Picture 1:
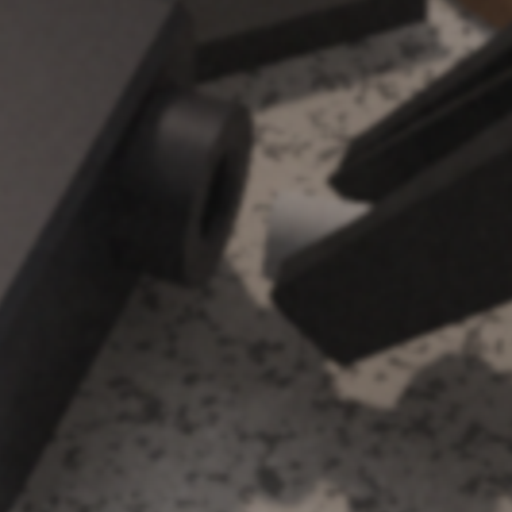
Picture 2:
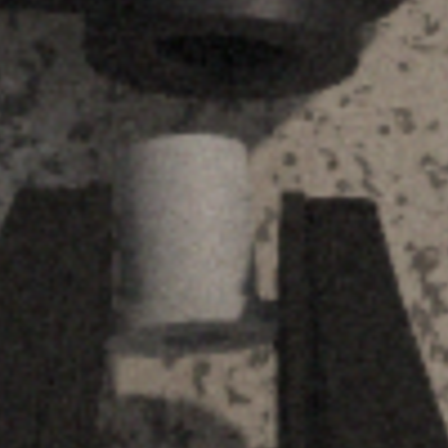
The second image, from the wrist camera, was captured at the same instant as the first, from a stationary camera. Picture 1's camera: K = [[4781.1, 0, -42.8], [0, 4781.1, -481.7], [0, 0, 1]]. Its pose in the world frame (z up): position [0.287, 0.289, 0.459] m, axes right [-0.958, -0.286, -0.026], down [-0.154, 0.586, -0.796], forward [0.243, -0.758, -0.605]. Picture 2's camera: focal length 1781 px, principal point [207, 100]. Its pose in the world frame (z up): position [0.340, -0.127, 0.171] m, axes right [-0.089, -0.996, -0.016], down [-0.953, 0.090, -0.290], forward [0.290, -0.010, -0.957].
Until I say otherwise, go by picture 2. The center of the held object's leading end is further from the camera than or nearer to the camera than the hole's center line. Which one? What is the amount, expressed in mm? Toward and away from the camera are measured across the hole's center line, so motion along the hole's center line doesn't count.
further, 0.5 mm

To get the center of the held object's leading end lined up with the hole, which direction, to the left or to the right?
right

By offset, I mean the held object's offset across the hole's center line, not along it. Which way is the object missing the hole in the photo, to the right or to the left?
It's missing it to the left.

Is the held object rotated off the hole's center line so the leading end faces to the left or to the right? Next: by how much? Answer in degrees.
left, 7°

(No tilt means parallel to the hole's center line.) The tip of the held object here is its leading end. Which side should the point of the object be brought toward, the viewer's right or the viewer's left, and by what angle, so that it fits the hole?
The viewer's right, 7°
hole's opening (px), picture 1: [219, 197]
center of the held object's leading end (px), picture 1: [274, 235]
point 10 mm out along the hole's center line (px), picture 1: [293, 219]
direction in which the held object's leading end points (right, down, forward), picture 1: [-0.95, -0.14, 0.27]
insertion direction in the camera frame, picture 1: [-0.91, -0.23, 0.34]
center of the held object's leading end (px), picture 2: [180, 155]
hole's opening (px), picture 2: [221, 60]
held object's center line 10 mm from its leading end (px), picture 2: [188, 267]
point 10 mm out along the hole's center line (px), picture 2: [216, 170]
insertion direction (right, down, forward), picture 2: [0.04, -0.96, 0.29]
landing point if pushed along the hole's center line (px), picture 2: [184, 60]
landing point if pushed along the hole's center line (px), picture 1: [210, 216]

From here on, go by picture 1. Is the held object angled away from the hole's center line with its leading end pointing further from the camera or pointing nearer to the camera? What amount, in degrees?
nearer, 3°
